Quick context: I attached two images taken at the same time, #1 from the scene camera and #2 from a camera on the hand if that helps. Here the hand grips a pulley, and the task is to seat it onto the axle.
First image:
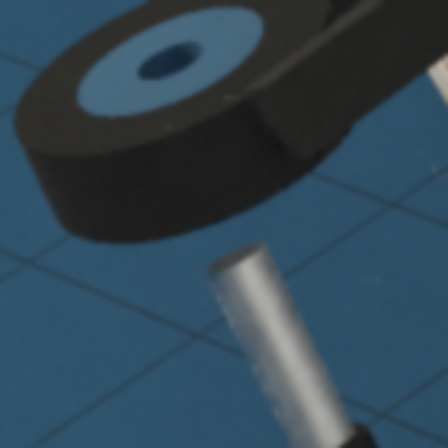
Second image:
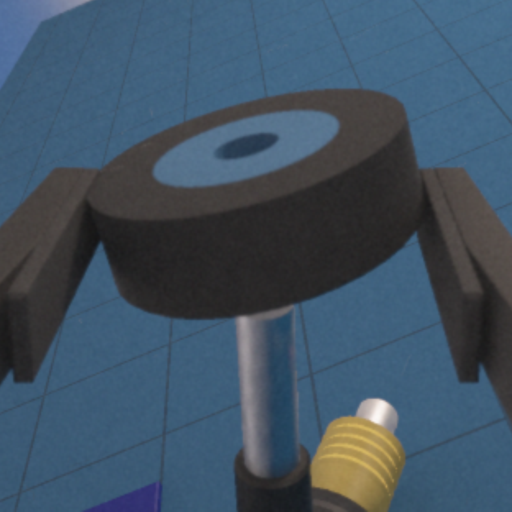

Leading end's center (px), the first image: (210, 152)
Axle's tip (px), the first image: (234, 257)
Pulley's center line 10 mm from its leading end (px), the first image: (183, 90)
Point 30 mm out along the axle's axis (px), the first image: (138, 63)
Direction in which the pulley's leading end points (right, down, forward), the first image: [0.36, 0.76, 0.54]
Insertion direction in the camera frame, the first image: [0.43, 0.83, 0.35]
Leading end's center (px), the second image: (271, 237)
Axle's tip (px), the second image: (264, 303)
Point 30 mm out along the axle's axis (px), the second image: (255, 124)
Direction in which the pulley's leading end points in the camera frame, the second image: [0.24, 0.93, 0.27]
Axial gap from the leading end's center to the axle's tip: 0.0139 m
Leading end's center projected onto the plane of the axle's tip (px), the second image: (275, 319)
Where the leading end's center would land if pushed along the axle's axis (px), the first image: (254, 241)
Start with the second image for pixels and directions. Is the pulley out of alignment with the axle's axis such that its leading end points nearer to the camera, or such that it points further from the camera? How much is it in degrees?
Nearer, 4°
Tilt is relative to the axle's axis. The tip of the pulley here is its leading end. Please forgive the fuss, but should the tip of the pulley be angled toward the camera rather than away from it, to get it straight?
No
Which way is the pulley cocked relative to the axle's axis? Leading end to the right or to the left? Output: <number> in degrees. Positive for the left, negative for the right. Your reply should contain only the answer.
-12
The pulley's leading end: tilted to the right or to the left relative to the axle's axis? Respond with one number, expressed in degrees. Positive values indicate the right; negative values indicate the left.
12
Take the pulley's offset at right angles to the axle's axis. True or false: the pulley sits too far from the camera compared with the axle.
False
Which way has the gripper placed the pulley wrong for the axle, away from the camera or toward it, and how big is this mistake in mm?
Toward the camera, 4.8 mm.
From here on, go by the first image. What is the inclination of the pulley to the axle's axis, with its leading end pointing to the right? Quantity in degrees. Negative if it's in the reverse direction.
-2
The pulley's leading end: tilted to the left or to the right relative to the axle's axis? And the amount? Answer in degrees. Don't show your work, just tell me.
Left, 2°
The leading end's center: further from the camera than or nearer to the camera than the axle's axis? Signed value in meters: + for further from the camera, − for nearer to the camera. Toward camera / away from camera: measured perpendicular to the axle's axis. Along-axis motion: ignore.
0.0036
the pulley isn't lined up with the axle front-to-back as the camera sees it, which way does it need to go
forward, toward the camera
